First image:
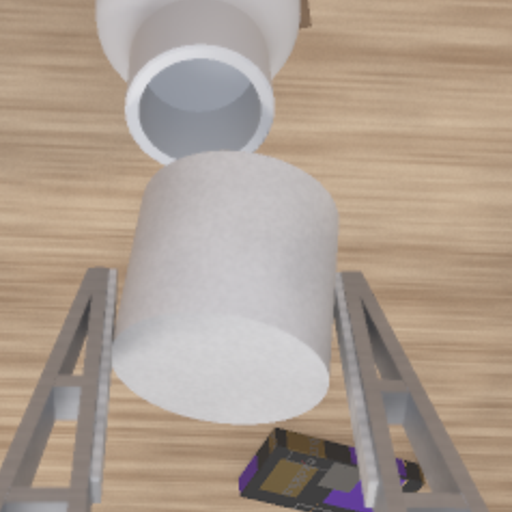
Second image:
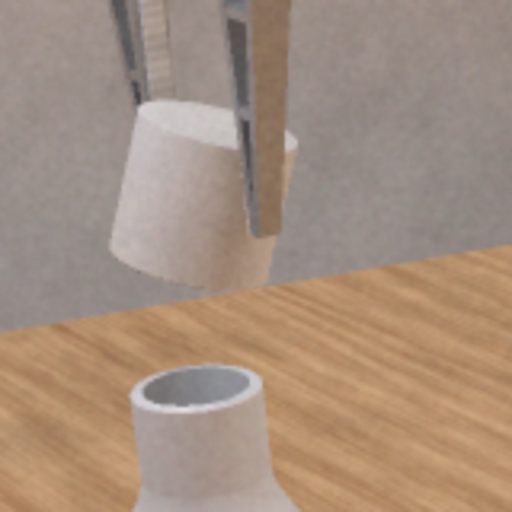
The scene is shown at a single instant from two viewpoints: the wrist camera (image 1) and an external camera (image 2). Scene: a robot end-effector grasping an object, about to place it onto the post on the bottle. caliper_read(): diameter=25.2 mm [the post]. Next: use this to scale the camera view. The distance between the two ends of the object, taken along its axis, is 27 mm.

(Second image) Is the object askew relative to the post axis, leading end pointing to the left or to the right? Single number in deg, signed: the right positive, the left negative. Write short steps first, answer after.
Leading end at (188,263)
20 mm back along its center line: (210,162)
If it were straight, that would be at (176,161)
The difference has a component of 33.5 px to the right
At about 5.4 px/mm, that's 33.5 / 5.4 = 6.2 mm
Its tail end leans asin(6.2 / 20) = 18° that way, so its leading end points to the left
=> -18
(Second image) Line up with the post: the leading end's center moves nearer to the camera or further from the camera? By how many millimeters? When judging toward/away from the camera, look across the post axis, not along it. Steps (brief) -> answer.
The second image: leading end at (188,263), post at (195,386)
The first image: leading end at (239,213), post at (199,112)
Let g be the gap along the axis, d the offset away from the second image's camera, and s the offset to the right in the second image
s ≈ 1.2 mm
In the second image it looks 23.2 mm out along the axis: 0.94 g + 0.34 d = 23.2
In the first image it looks 5.8 mm across the axis (right is positive): 0.87 d - 0.49 s = 5.8
Solving: g = 22.0 mm, d = 7.3 mm
=> nearer, 7.3 mm
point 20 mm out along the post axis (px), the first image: (201,181)
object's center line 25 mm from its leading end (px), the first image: (220,358)
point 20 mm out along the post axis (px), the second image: (184,286)
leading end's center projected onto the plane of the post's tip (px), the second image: (200,373)
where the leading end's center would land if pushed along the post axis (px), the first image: (234,135)
